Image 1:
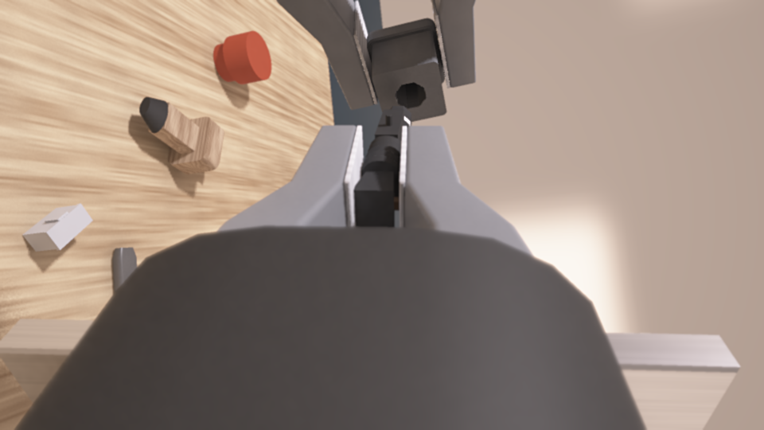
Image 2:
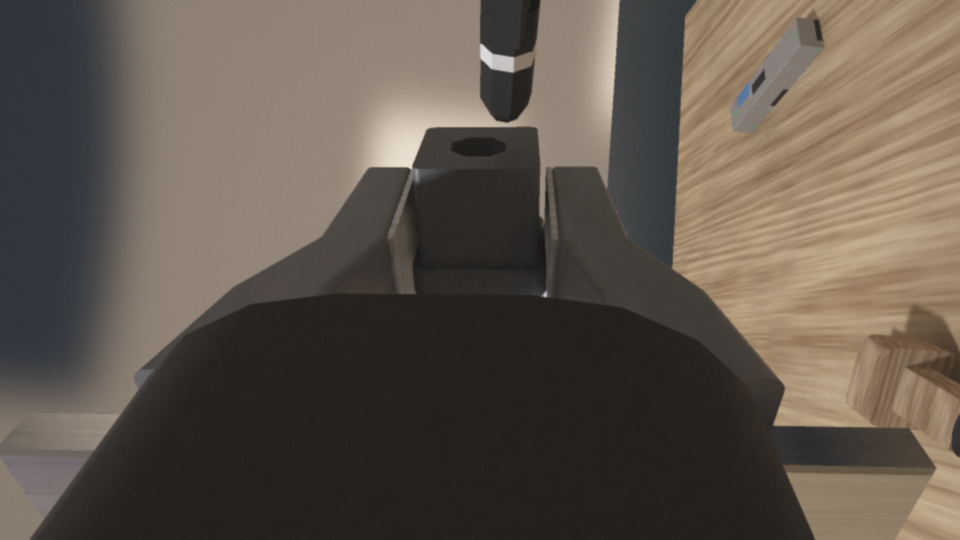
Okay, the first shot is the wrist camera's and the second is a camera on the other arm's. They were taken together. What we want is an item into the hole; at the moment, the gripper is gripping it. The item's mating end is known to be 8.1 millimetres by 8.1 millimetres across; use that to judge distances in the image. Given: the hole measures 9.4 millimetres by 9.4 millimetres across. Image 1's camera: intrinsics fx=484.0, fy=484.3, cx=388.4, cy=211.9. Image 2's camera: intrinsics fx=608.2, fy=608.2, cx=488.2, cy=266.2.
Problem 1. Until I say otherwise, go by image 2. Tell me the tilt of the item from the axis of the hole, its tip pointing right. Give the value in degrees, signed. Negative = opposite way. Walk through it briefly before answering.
Tip at [504, 113]
10 mm back along its center line: [507, 62]
If it were straight, that would be at [504, 53]
The difference has a component of 2.7 px right
At about 6.2 px/mm, that's 2.7 / 6.2 = 0.4 mm
Its rear end leans asin(0.4 / 10) = 2° that way, so its tip points left
Answer: -2

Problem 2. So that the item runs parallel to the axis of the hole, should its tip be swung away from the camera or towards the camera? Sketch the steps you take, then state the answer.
If it were straight, the item would be seen about 73° from end-on
It's seen about 52° from end-on
Its rear end leans 73 - 52 = 21° towards the camera, so its tip points away from the camera
Answer: Towards

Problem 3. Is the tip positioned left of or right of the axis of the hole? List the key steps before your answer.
Tip at [504, 113], hole at [479, 146]
Gap along the axis ≈ 4.9 mm
Pushed straight in, it lands at [505, 141]
Its miss has a component of 26.1 px right
Scale that way ≈ 5.73 px/mm
Offset = 26.1 / 5.73 = 4.6 mm
Answer: Right

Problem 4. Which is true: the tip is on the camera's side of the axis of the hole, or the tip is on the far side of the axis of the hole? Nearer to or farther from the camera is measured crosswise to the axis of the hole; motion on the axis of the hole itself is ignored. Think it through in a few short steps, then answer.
Image 2: tip at [504, 113], hole at [479, 146]
Image 1: tip at [399, 114], hole at [410, 96]
Let g be the gap along the axis, d the offset away from image 2's camera, and s the offset to the right in image 2
s ≈ 4.6 mm
In image 2 it looks 5.4 mm out along the axis: 0.94 g + 0.34 d - 0.01 s = 5.4
In image 1 it looks 5.3 mm out along the axis: 0.59 g + 0.8 d + 0.12 s = 5.3
Solving: g = 5.0 mm, d = 2.3 mm
Answer: Far side
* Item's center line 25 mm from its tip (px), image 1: [391, 144]
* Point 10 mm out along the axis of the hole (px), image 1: [412, 115]
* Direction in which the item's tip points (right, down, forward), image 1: [0.10, -0.50, 0.86]
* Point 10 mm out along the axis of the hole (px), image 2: [477, 87]
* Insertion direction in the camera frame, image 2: [0.02, 0.86, 0.52]
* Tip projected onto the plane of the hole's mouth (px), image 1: [398, 105]

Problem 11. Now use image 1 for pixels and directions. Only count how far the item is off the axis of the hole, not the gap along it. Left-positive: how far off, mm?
4.1 mm
